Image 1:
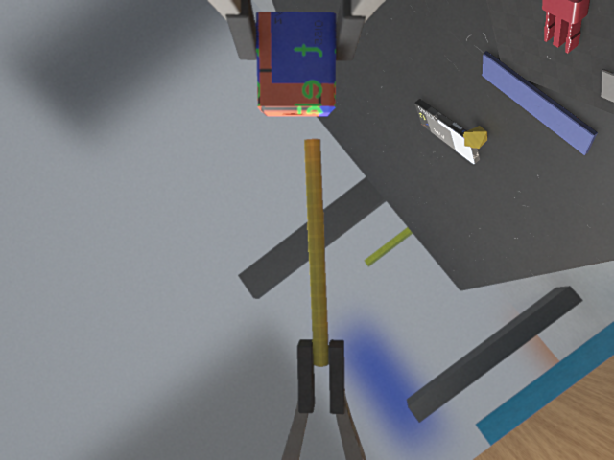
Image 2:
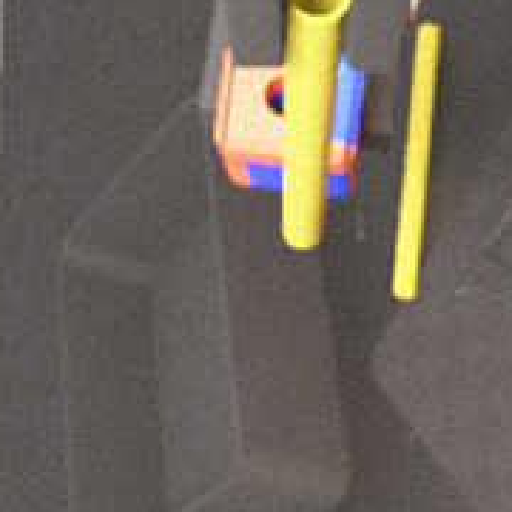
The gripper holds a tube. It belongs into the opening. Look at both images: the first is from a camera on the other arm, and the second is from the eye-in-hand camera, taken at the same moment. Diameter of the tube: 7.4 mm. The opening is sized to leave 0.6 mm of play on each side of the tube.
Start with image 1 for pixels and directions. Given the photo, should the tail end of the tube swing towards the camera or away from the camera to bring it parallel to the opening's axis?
away
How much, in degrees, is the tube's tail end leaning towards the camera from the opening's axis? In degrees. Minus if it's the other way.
5
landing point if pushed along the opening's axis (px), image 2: (305, 237)
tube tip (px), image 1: (312, 139)
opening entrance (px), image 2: (284, 96)
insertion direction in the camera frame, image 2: [0.00, -0.04, 1.00]
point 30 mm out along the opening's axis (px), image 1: (293, 194)
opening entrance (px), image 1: (293, 114)
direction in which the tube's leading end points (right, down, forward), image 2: [-0.06, 0.04, 1.00]
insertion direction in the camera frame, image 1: [0.00, -0.98, -0.17]
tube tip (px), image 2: (303, 229)
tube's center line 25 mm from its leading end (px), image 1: (314, 196)
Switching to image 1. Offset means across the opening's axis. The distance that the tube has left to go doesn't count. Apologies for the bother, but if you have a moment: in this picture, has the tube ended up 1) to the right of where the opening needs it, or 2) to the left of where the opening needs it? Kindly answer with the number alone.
1
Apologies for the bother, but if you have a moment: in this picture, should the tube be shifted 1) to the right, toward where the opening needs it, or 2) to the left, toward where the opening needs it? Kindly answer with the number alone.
2
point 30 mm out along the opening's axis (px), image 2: (275, 46)
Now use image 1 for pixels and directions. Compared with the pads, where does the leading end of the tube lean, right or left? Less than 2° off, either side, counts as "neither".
neither
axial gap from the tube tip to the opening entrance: 9 mm
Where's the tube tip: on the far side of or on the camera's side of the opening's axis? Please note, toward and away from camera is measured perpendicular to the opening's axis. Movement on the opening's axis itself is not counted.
far side
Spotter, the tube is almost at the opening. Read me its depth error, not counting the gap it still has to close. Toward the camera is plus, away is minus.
-27 mm
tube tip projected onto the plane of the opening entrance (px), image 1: (312, 119)
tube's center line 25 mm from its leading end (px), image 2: (306, 189)
